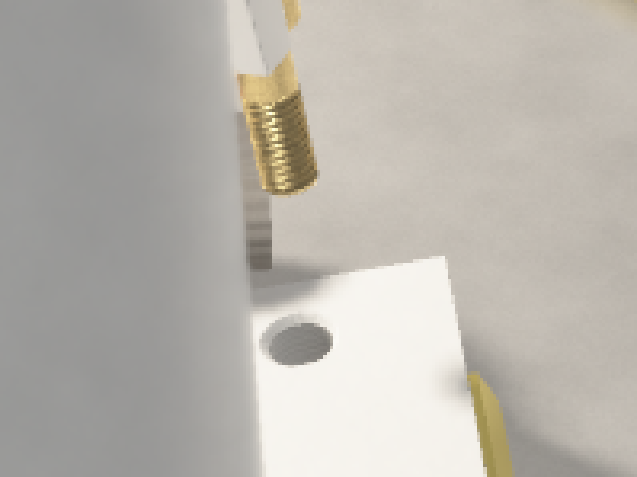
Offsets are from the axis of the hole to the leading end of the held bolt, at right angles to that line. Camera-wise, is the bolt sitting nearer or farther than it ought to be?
farther
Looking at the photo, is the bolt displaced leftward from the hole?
No
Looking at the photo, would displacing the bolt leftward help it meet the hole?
Yes
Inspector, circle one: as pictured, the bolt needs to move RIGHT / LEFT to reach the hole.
Left
